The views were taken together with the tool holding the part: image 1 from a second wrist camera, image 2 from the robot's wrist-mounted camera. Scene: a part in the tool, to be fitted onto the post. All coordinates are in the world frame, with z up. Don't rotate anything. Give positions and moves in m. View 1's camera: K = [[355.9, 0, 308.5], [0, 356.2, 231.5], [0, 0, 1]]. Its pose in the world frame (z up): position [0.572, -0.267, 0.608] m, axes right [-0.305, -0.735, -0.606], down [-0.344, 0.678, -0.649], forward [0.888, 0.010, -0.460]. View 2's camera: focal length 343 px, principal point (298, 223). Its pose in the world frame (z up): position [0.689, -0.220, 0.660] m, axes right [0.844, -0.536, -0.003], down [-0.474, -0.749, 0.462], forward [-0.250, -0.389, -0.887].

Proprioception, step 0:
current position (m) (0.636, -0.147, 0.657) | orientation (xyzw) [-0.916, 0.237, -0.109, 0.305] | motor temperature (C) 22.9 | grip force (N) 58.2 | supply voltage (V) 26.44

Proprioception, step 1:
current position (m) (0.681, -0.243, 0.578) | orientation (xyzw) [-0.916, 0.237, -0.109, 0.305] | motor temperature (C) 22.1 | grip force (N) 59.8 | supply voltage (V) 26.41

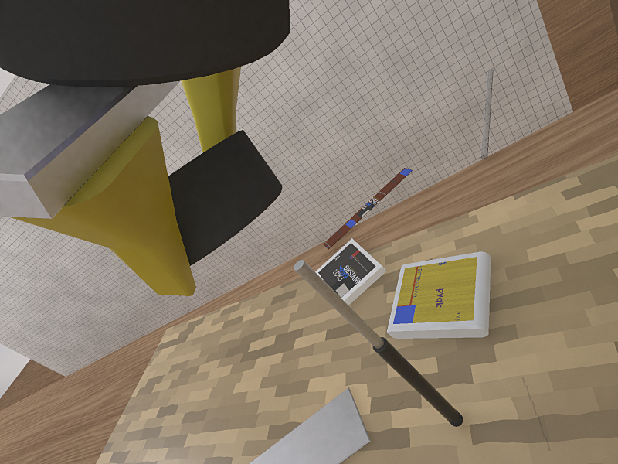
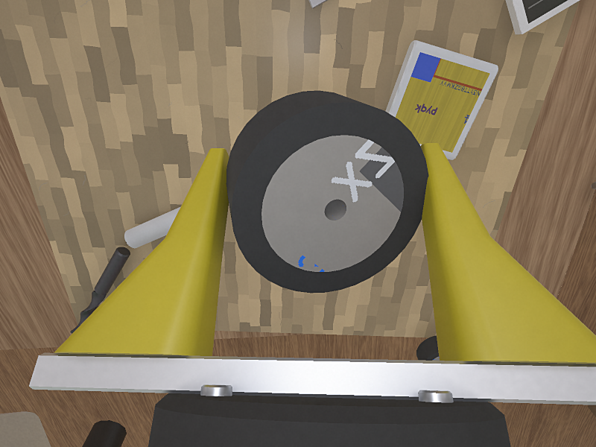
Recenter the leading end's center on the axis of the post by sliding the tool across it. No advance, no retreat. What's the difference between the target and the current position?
(0.008, -0.007, 0.000)
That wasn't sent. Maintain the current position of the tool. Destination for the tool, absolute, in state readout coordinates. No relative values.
(0.681, -0.243, 0.578)
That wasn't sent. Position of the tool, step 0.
(0.636, -0.147, 0.657)
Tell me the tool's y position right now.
-0.243
